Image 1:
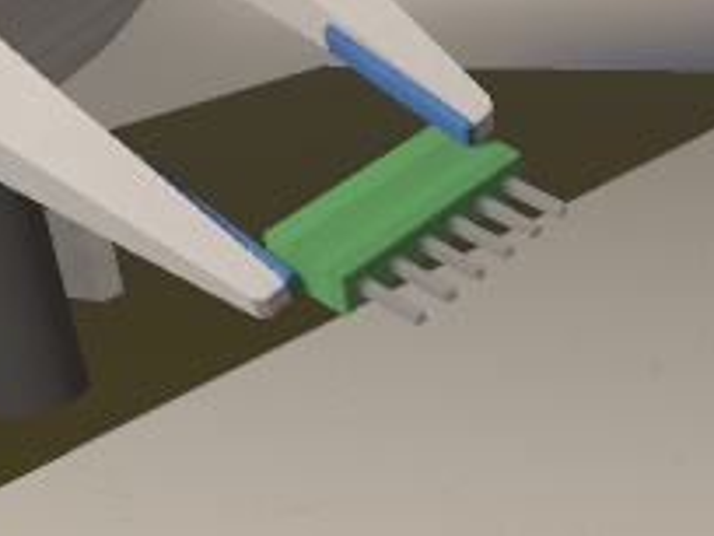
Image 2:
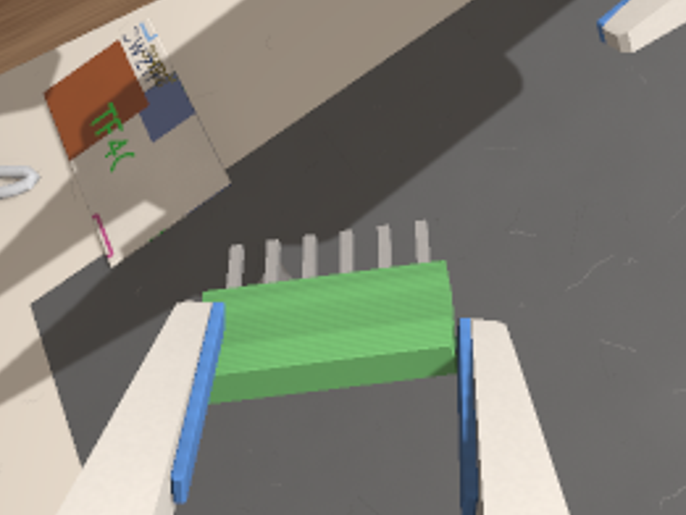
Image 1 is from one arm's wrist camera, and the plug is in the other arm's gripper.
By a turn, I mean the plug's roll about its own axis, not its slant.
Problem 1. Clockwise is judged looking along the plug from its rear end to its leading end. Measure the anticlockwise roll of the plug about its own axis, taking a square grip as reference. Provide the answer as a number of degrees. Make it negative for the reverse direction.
12.1
